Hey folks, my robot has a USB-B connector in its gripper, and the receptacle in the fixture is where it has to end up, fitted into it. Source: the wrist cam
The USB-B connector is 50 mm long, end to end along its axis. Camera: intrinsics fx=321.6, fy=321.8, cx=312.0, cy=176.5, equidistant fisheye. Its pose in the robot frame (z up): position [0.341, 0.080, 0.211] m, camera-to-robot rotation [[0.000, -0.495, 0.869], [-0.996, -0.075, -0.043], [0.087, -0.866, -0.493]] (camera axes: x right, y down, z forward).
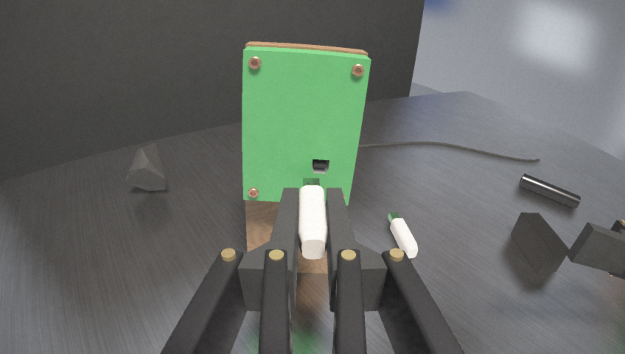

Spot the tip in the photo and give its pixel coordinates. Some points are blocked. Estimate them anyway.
(311, 184)
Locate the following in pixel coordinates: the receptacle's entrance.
(320, 166)
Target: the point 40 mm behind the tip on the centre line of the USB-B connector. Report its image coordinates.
(312, 233)
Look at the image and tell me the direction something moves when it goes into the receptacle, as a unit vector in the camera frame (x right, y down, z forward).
[-0.04, -0.50, 0.87]
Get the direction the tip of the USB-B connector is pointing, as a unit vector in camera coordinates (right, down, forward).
[-0.02, -0.47, 0.88]
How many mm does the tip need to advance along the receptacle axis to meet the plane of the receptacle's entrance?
5.2 mm
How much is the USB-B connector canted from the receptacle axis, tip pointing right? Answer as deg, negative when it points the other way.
+1
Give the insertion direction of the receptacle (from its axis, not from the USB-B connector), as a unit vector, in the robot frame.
[1.00, 0.04, 0.00]
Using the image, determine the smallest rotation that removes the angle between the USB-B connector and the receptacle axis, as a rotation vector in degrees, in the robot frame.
[0, -2, 1]
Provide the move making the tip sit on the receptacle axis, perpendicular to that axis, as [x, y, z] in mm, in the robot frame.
[0.2, -4.2, 7.6]
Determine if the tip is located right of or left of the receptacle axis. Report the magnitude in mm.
Left, 5.4 mm
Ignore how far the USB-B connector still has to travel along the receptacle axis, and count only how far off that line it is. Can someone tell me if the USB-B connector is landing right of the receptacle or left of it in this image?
It's landing left of it.
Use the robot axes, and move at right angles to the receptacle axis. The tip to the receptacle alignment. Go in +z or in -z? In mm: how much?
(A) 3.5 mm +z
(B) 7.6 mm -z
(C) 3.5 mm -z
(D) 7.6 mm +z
D
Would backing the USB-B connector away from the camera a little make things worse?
Yes
